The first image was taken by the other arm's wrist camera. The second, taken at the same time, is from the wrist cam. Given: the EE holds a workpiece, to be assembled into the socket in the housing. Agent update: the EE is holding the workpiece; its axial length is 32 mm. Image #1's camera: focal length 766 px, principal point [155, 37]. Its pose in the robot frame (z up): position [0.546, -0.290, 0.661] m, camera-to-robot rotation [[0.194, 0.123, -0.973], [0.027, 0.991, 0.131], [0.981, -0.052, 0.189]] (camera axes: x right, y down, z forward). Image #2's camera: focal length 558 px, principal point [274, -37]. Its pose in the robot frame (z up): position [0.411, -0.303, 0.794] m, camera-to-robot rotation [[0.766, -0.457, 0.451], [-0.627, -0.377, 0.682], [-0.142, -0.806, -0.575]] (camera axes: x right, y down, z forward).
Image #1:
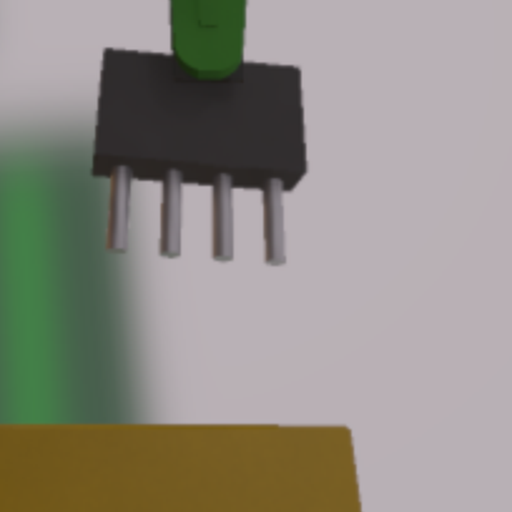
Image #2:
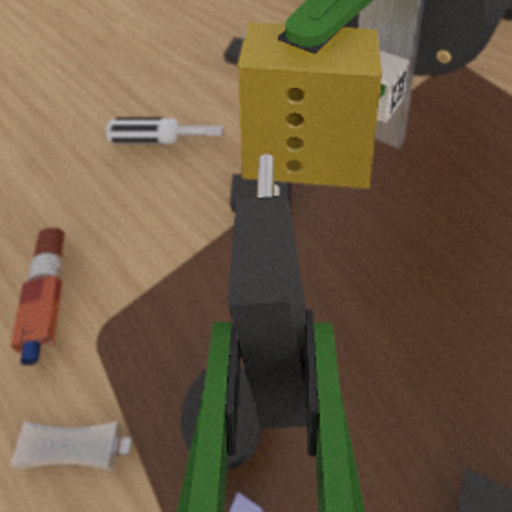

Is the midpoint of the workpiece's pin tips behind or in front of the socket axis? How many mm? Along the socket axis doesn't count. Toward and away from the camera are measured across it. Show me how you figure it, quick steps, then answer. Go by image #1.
Image #1: leading end at [196, 256], socket at [158, 454]
Image #2: leading end at [274, 203], socket at [294, 132]
Let g be the gap along the axis, d the offset away from image #1's camera, and s the offset to the right in image #1
s ≈ 5.6 mm
In image #1 it looks 25.9 mm out along the axis: 0.99 g - 0.14 d = 25.9
In image #2 it looks -2.9 mm across the axis (right is positive): -1.0 d - 0.03 s = -2.9
Solving: g = 26.5 mm, d = 2.7 mm
Final answer: behind, 2.7 mm
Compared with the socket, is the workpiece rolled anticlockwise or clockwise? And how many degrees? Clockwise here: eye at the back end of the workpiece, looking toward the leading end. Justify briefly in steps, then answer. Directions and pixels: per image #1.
Across its leading end, its midline runs from [107, 250] to [284, 263]
Matched to the socket, that would run from [107, 253] to [286, 260]
So it's rolled about 8° anticlockwise
Final answer: anticlockwise, 8 deg
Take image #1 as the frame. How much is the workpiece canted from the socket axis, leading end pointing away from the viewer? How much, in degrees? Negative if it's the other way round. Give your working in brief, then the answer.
Leading end at [196, 256]
20 mm back along its center line: [197, 133]
If it were straight, that would be at [193, 138]
The difference has a component of 5.5 px toward the viewer
At about 3.03 px/mm, that's 5.5 / 3.03 = 1.8 mm
Its back end leans asin(1.8 / 20) = 5° that way, so its leading end points away from the viewer
Final answer: 5
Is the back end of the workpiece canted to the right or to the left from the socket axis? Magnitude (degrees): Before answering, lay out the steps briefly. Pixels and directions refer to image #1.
Leading end at [196, 256]
20 mm back along its center line: [197, 133]
If it were straight, that would be at [193, 138]
The difference has a component of 4.4 px to the right
At about 6.12 px/mm, that's 4.4 / 6.12 = 0.7 mm
Its back end leans asin(0.7 / 20) = 2° that way, so its leading end points to the left
Final answer: right, 2 deg
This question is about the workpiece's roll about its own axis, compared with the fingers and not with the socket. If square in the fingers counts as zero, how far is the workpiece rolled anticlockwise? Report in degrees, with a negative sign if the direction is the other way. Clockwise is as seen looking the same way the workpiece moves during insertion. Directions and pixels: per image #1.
8
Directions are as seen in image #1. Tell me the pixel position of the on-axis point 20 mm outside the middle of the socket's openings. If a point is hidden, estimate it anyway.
[158, 295]
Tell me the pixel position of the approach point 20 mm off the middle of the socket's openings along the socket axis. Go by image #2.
[289, 197]
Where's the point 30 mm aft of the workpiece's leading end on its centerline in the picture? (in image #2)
[273, 356]
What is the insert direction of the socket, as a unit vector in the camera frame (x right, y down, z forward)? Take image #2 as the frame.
[0.10, -0.45, 0.89]
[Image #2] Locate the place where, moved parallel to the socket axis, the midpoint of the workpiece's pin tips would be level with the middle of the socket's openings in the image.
[284, 115]
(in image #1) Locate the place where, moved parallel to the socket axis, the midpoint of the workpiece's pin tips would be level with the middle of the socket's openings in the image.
[202, 458]
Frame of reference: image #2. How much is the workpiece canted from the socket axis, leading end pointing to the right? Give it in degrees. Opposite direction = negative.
-5
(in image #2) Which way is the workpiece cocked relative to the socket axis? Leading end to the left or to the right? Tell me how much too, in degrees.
left, 5 deg
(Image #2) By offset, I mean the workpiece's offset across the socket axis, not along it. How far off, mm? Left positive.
3.0 mm
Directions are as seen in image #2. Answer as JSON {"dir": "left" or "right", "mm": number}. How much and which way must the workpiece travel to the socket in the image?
{"dir": "right", "mm": 3.0}
